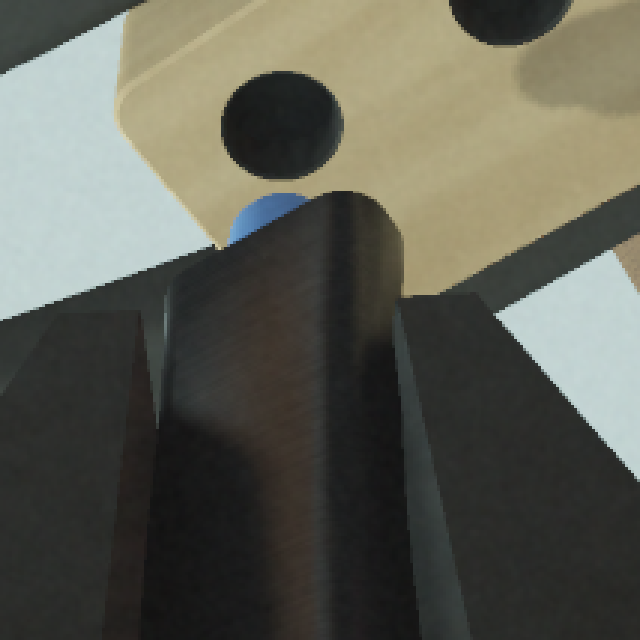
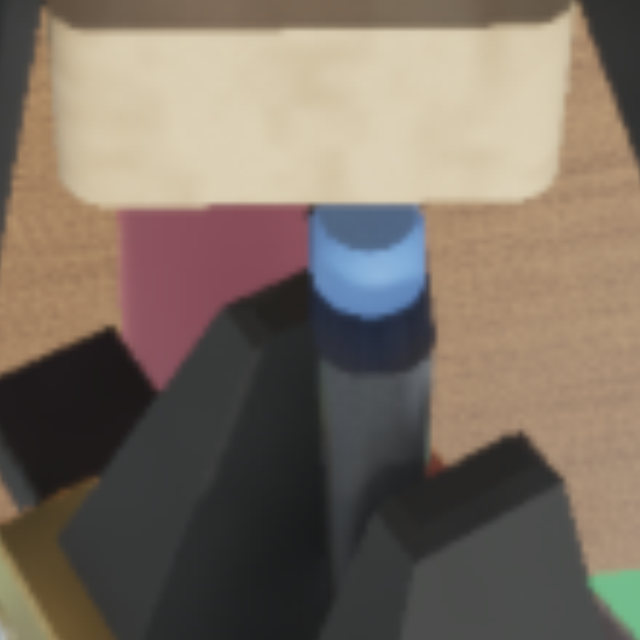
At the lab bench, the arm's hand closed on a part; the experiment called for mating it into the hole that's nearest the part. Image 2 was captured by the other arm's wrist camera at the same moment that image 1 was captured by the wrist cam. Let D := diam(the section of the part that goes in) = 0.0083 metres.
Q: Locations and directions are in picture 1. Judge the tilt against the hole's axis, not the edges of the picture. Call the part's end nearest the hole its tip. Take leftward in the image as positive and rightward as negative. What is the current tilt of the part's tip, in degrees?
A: -4°
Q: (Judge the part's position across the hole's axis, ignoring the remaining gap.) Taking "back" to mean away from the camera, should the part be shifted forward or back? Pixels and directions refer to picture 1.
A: forward
